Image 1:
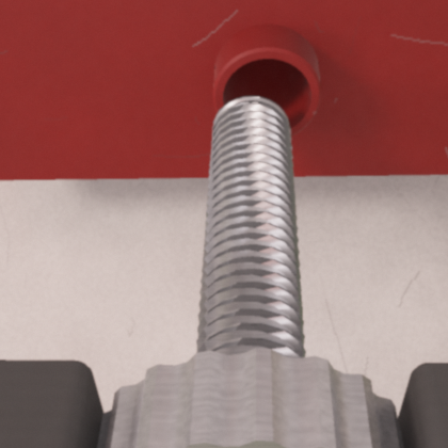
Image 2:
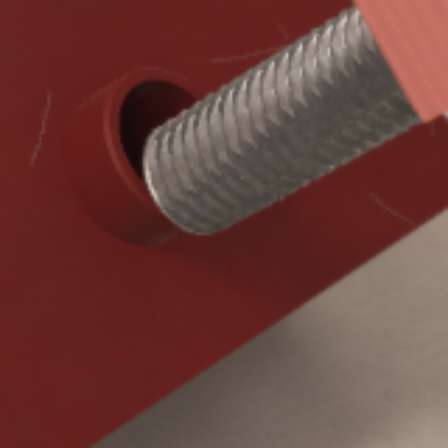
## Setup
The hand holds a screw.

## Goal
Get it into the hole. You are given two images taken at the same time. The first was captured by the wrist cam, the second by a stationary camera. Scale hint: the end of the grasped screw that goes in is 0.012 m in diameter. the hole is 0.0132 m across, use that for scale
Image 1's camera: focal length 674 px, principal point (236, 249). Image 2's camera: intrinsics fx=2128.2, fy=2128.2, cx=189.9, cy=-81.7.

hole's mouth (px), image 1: (267, 98)
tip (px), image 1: (251, 127)
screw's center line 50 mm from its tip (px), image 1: (250, 419)
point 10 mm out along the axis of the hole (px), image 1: (268, 138)
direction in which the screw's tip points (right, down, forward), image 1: [0.02, -0.71, 0.70]
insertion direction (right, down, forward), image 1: [0.02, -0.71, 0.70]
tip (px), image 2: (187, 180)
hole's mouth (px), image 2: (172, 141)
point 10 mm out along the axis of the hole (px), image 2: (236, 102)
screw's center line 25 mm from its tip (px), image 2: (360, 79)
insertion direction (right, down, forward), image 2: [-0.62, 0.44, 0.65]
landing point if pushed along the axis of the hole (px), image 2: (177, 186)
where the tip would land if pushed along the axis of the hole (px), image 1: (251, 121)

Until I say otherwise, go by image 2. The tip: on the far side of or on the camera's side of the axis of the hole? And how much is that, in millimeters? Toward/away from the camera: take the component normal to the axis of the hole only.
camera's side, 2.5 mm

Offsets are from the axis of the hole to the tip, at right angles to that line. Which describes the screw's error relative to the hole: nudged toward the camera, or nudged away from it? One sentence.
It's nudged toward the camera.

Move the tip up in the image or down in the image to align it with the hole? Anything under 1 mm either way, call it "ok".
up
